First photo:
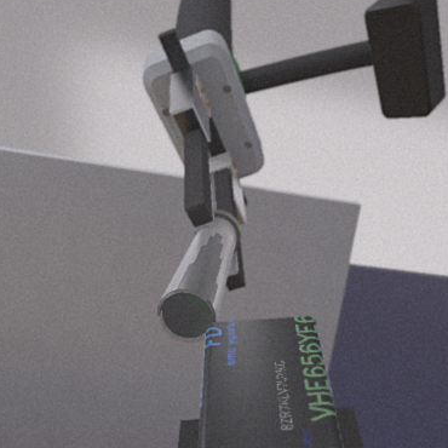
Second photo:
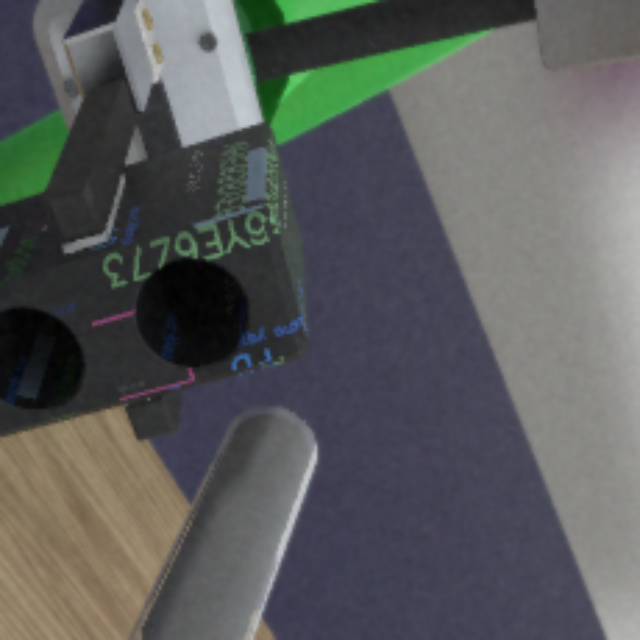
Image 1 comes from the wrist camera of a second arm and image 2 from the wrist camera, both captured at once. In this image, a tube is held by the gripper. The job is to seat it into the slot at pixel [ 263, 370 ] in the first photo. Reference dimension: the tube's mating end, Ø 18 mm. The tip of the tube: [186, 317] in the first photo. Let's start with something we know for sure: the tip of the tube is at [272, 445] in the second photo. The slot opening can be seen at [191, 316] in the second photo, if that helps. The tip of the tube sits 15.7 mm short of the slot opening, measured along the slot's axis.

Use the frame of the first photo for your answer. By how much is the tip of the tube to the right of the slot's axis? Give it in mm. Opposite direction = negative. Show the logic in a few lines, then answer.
Tip at [186, 317], slot at [263, 370]
Gap along the axis ≈ 15.7 mm
Pushed straight in, it lands at [182, 348]
Its miss has a component of 81.2 px to the left
Scale that way ≈ 3.45 px/mm
Offset = 81.2 / 3.45 = 23.5 mm
Final answer: -23.5

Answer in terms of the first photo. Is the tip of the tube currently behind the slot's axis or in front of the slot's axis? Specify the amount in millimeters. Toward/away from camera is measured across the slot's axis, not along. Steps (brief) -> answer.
The first photo: tip at [186, 317], slot at [263, 370]
The second photo: tip at [272, 445], slot at [191, 316]
Let g be the gap along the axis, d the offset away from the first photo's camera, and s the offset to the right in the first photo
s ≈ -23.6 mm
In the first photo it looks 17.7 mm out along the axis: 0.64 g - 0.77 d - 0.09 s = 17.7
In the second photo it looks 21.4 mm out along the axis: 0.41 g + 0.48 d - 0.78 s = 21.4
Solving: g = 15.7 mm, d = -7.2 mm
Final answer: 7.2 mm in front

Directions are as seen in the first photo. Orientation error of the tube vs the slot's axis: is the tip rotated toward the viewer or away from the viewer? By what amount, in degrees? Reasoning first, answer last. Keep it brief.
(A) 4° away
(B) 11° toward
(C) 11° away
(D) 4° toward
Tip at [186, 317]
50 mm back along its center line: [205, 269]
If it were straight, that would be at [194, 244]
The difference has a component of 23.2 px away from the viewer
At about 2.39 px/mm, that's 23.2 / 2.39 = 9.7 mm
Its tail end leans asin(9.7 / 50) = 11° that way, so its tip points toward the viewer
Final answer: B

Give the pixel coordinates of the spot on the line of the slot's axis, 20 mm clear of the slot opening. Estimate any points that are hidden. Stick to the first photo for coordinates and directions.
[260, 331]

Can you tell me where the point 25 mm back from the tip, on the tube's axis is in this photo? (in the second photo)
[242, 516]

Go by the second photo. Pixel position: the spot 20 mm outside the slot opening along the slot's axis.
[185, 364]

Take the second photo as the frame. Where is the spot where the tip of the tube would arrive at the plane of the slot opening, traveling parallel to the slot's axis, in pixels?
[272, 405]

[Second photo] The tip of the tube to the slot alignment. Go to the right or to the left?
left

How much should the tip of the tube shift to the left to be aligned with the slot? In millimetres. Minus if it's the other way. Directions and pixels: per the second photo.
16.9
